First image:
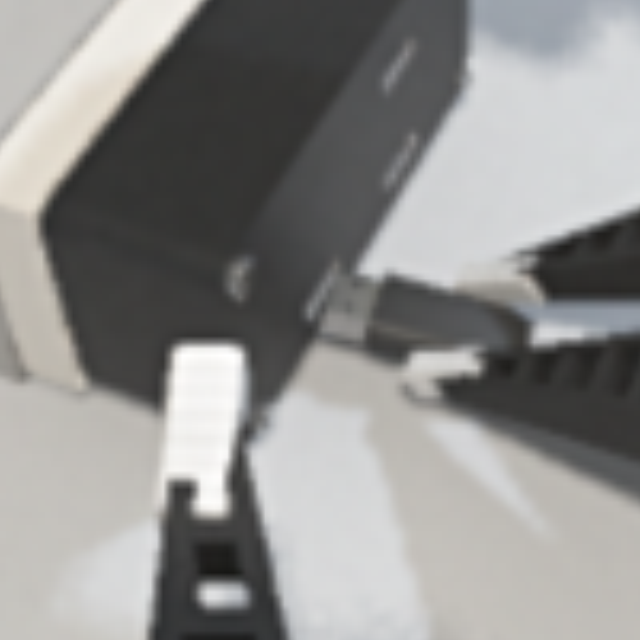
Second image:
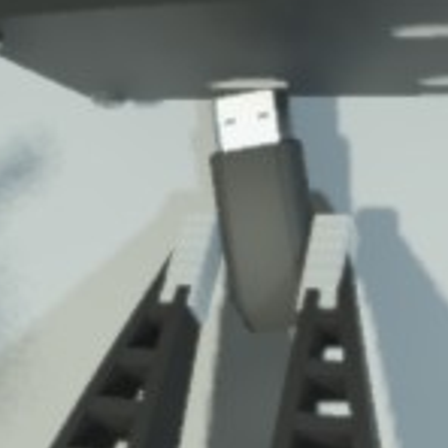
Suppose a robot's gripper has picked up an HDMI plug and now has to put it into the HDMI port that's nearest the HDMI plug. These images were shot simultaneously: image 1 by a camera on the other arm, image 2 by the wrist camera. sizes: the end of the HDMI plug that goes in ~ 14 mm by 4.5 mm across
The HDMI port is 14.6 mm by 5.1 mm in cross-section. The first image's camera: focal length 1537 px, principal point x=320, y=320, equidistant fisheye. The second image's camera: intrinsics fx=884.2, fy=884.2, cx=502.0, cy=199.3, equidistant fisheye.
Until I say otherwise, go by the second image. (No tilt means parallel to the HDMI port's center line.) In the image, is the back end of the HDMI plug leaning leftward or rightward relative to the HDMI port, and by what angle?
Rightward, 11°
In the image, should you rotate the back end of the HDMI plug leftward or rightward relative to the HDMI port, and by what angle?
Leftward, 11°
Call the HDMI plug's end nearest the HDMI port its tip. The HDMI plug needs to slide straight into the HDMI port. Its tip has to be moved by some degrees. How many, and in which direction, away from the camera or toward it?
4 degrees, away from the camera.
